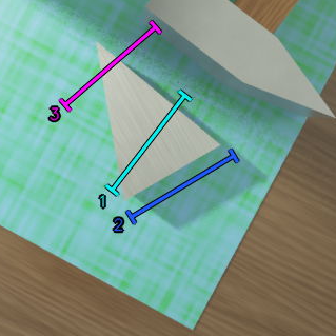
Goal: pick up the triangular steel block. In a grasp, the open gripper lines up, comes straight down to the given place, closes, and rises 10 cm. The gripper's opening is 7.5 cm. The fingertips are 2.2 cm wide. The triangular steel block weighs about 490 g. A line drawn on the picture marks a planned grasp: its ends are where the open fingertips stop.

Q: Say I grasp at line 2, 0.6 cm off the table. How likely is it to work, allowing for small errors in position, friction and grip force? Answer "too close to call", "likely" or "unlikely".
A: unlikely
